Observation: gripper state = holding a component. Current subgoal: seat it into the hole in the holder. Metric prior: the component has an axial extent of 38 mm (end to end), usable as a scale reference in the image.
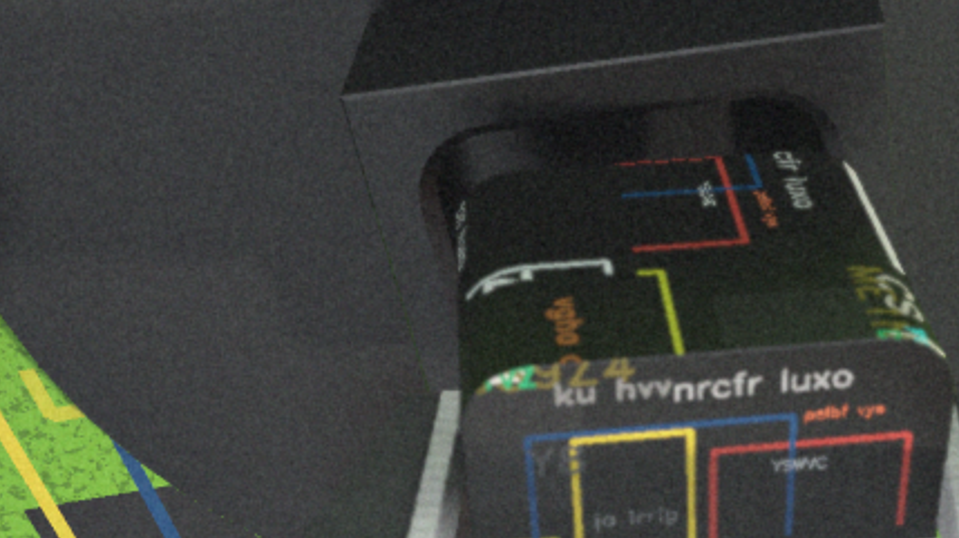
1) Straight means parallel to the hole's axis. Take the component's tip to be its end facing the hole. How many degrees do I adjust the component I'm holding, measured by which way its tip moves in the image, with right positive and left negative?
6°
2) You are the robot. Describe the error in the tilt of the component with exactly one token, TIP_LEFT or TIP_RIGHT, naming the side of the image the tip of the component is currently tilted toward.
TIP_LEFT
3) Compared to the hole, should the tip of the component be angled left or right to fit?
Right.
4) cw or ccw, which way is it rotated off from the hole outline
cw
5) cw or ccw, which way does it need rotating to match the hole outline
ccw
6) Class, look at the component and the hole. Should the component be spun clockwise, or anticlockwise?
anticlockwise
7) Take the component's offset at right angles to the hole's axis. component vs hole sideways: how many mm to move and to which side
2.3 mm, left
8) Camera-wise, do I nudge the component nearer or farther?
farther
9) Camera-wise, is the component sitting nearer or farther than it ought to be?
nearer
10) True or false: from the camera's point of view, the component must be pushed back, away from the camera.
True
